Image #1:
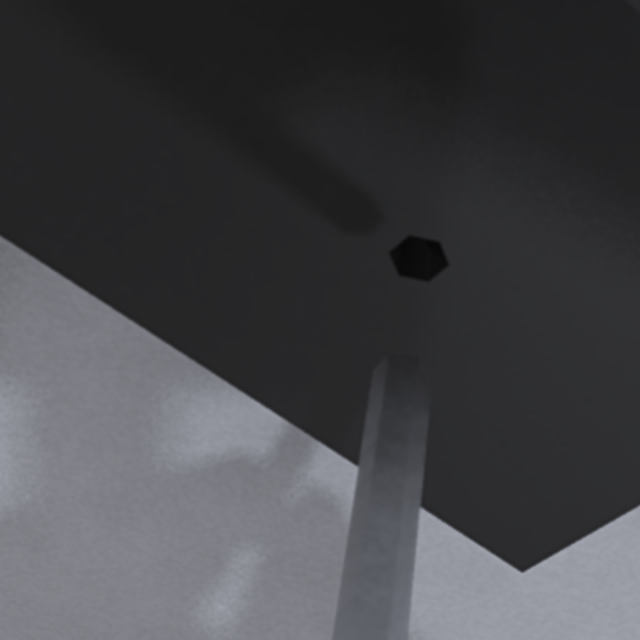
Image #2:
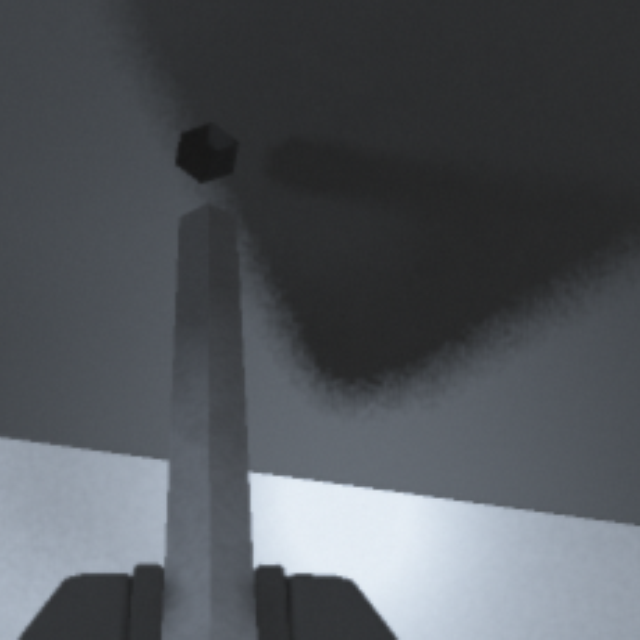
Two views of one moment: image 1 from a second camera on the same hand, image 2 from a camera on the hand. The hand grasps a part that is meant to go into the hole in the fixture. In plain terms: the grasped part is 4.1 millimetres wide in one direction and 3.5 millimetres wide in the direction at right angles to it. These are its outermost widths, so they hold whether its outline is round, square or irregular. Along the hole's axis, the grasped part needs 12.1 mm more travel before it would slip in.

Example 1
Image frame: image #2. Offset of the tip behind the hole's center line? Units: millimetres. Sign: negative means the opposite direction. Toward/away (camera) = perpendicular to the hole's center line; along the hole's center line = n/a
-0.2
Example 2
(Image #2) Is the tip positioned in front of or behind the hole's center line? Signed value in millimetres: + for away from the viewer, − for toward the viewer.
-0.2
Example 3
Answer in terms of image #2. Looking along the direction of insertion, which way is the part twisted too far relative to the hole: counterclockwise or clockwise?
counterclockwise
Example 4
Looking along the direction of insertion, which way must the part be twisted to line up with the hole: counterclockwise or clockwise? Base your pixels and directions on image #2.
clockwise
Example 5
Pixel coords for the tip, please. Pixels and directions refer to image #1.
(403, 370)
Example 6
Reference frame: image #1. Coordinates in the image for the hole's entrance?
(419, 258)
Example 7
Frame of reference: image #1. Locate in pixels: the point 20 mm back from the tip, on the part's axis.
(371, 625)
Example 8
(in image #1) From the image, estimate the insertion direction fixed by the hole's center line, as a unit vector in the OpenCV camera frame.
[0.10, -0.62, 0.78]
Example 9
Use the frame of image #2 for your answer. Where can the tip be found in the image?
(207, 230)
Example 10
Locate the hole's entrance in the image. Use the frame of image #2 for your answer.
(206, 153)
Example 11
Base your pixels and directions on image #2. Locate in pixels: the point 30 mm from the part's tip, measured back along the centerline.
(208, 581)
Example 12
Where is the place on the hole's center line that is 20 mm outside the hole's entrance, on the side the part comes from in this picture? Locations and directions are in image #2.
(207, 300)
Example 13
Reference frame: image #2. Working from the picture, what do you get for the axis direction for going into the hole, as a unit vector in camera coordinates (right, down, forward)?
[-0.02, -0.30, 0.95]
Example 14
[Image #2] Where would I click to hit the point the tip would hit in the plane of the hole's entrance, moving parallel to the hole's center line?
(207, 150)
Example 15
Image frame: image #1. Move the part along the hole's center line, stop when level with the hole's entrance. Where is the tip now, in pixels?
(416, 260)
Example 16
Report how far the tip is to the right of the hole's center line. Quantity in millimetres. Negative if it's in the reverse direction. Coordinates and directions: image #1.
-0.1
